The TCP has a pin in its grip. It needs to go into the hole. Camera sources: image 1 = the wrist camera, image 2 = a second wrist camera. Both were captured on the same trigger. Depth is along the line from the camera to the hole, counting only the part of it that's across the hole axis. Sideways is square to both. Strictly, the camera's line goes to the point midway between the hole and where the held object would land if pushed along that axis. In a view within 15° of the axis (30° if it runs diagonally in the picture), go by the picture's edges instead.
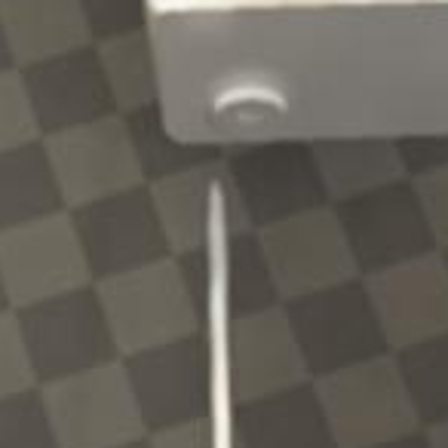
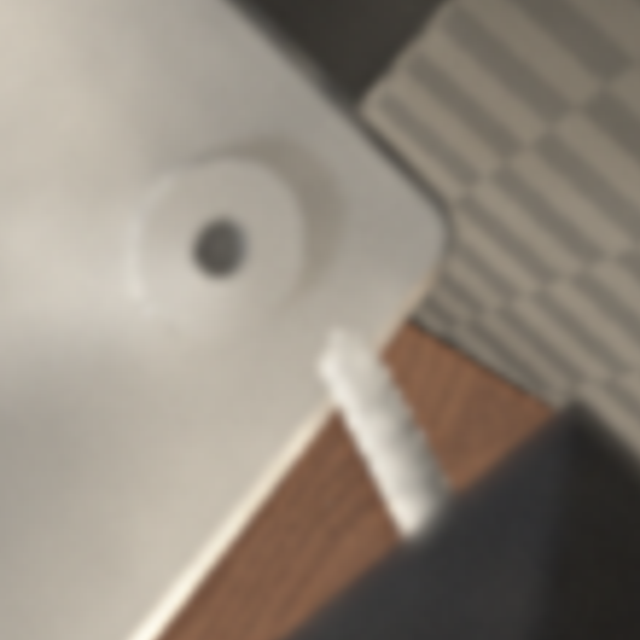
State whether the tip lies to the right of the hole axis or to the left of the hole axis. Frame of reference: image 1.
left
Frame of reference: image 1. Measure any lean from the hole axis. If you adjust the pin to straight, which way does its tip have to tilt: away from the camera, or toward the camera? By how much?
Toward the camera, 11 degrees
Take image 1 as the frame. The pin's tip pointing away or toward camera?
away
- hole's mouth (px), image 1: (249, 116)
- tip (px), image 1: (214, 181)
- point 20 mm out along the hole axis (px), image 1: (256, 278)
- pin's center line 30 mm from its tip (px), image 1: (222, 412)
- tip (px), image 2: (335, 336)
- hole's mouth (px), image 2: (220, 248)
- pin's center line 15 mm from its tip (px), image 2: (399, 455)
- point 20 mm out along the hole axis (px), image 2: (356, 310)
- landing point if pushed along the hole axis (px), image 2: (283, 310)
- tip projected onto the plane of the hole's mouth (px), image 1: (212, 117)
